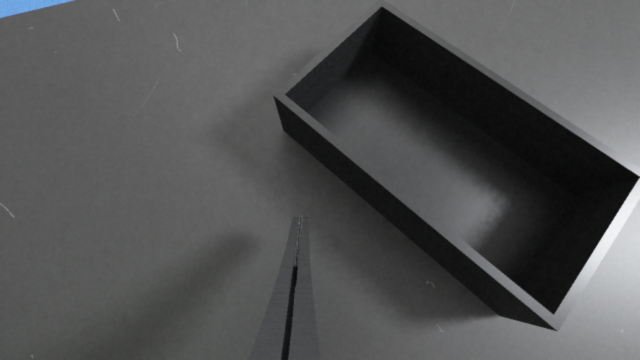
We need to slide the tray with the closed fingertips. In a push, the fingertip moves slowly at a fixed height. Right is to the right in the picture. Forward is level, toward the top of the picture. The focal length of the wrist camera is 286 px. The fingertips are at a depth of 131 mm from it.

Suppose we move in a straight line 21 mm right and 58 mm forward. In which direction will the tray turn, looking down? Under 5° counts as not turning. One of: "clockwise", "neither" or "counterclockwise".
clockwise

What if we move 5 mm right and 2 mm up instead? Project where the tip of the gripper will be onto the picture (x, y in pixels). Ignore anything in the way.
(312, 224)
